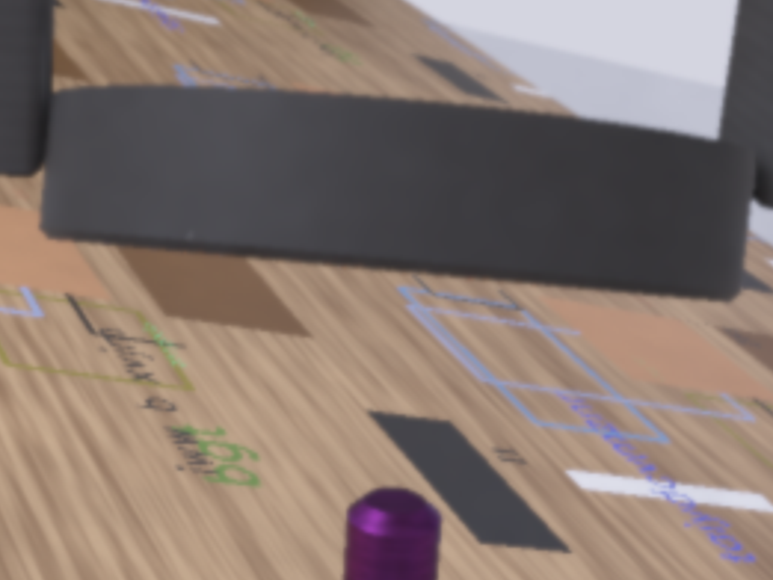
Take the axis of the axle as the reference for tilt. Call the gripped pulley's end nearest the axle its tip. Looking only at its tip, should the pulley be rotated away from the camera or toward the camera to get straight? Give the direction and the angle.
Away from the camera, 19°
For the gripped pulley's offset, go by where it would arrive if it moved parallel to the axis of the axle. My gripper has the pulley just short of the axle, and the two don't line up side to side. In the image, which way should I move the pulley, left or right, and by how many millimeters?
Right, 2 mm
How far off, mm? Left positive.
2 mm
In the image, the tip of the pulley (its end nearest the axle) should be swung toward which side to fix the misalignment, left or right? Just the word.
right
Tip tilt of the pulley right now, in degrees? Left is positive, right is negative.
+2°
